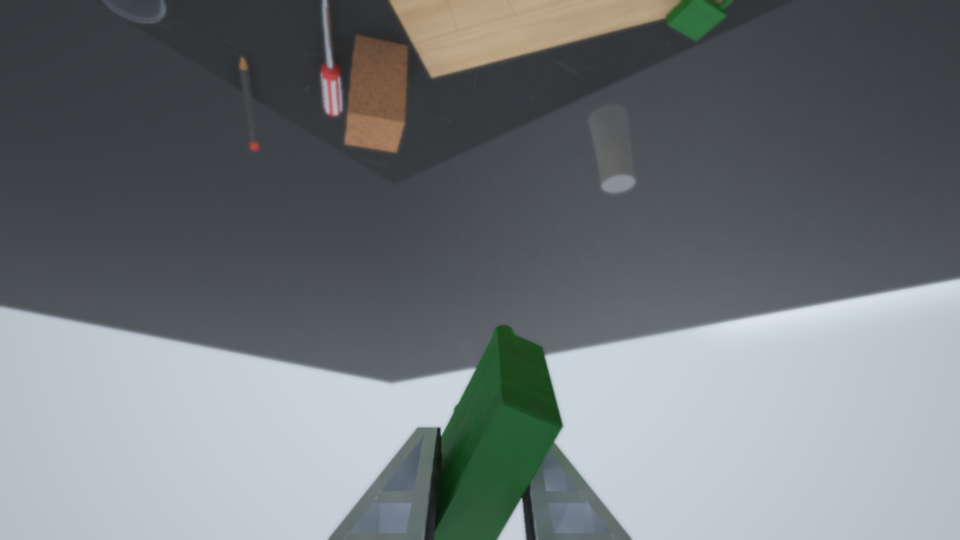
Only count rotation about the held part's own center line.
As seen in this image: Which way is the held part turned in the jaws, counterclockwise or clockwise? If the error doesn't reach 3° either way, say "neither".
clockwise
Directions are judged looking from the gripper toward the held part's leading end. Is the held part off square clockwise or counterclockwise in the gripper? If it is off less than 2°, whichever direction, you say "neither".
clockwise
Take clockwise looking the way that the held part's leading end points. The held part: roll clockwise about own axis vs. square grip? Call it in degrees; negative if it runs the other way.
25.1
